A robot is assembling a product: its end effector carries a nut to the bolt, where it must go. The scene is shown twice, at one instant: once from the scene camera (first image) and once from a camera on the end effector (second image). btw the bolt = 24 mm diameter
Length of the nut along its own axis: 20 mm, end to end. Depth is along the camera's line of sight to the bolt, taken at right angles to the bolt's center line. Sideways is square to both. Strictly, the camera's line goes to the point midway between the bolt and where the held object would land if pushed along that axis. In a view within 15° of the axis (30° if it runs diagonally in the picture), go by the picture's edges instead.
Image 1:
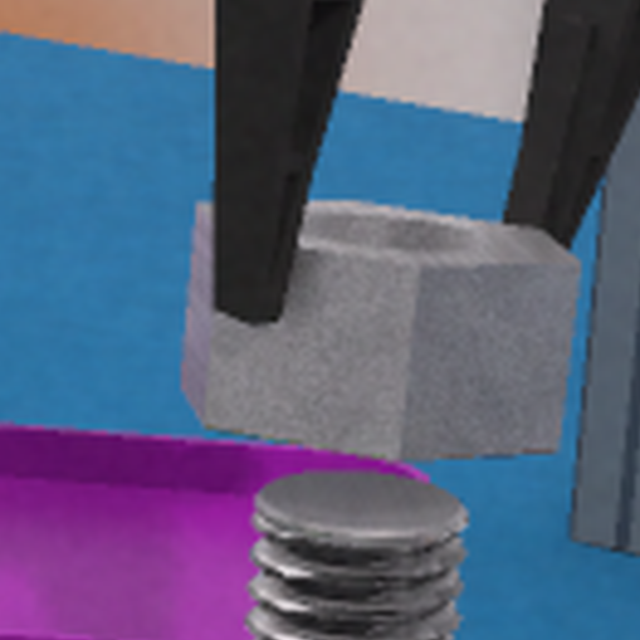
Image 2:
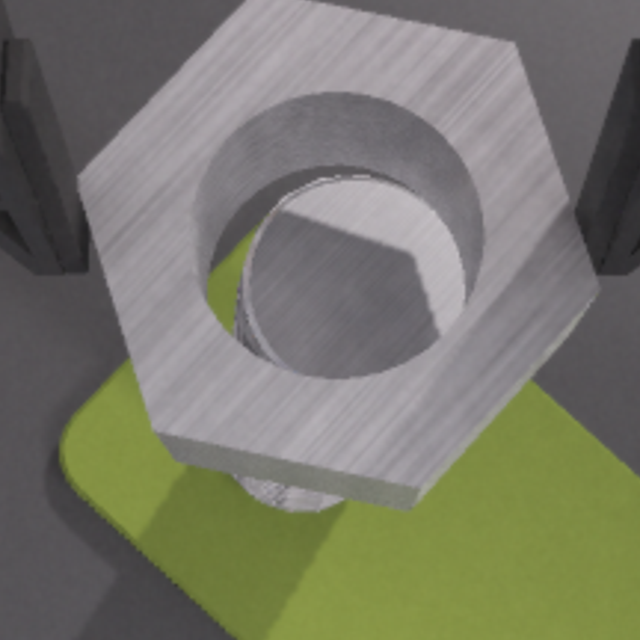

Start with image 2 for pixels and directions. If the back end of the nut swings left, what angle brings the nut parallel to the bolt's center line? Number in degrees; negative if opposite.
-4

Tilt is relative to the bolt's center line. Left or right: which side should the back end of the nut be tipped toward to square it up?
Right

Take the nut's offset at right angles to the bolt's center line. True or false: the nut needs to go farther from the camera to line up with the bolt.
True

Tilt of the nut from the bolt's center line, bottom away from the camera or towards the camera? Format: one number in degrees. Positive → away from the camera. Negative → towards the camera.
3

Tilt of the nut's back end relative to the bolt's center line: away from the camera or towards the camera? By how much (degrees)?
Towards, 3°

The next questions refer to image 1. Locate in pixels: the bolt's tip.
[361, 499]

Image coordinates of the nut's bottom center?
[365, 420]

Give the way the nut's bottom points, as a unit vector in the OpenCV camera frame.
[-0.09, 0.94, 0.33]

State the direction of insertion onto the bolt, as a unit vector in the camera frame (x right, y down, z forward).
[-0.06, 0.91, 0.41]

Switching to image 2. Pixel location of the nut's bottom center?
[336, 289]

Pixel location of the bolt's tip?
[358, 285]

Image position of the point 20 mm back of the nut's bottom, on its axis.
[336, 235]

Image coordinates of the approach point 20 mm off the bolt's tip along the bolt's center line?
[382, 226]

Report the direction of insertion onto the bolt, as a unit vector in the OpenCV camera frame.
[-0.09, 0.16, 0.98]

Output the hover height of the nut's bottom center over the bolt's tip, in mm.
7.7 mm

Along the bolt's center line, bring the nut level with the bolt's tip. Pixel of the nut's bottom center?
[329, 309]

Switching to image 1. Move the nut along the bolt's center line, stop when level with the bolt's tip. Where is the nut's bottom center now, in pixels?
[360, 489]

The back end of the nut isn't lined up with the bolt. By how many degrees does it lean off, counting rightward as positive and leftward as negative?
+2°
